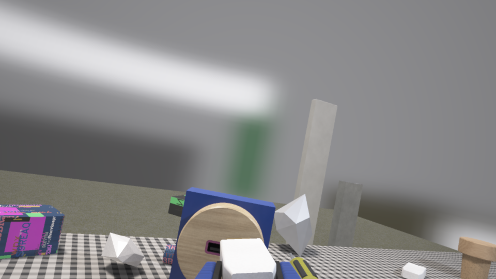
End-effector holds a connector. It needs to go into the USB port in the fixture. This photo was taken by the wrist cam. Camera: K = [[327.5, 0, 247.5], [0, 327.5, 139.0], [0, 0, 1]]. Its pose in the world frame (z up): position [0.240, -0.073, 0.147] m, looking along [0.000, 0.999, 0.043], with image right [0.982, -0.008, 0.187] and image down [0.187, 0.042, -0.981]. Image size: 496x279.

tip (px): (238, 242)
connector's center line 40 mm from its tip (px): (248, 273)
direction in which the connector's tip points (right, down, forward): [-0.13, 0.03, 0.99]
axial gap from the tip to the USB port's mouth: 15 mm
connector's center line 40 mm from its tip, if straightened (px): (235, 272)
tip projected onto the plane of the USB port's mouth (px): (238, 234)

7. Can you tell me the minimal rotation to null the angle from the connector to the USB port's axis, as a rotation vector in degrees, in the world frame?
[0, 0, -7]

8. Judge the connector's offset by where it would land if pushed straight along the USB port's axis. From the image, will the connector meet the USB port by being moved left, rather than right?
Yes

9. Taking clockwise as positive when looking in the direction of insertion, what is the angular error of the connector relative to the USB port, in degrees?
-11°

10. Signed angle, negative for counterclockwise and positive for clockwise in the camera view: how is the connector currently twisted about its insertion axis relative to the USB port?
-11°

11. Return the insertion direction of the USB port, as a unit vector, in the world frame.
[0.00, 1.00, 0.00]

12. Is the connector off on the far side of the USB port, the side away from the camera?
No

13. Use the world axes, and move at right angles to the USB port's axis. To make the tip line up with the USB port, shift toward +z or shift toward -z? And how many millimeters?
-z, 9 mm

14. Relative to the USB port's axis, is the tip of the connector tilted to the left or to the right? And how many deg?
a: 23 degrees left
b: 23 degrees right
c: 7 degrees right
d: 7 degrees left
d
